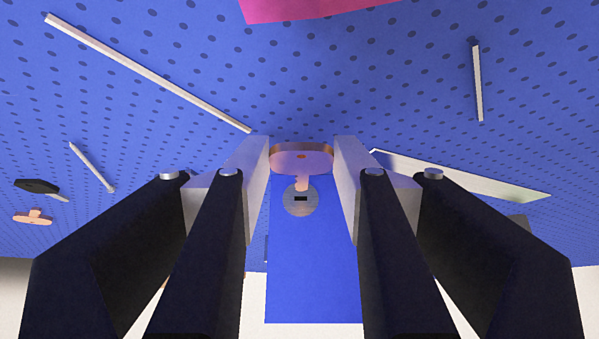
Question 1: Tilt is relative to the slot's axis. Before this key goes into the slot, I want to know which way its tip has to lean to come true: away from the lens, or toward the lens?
Toward the lens

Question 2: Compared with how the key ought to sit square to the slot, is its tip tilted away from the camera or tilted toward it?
Away from the camera

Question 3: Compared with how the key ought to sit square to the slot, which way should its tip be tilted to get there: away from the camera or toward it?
Toward it

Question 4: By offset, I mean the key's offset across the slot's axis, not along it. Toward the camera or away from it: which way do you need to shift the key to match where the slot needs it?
Toward

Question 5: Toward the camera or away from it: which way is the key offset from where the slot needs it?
Away
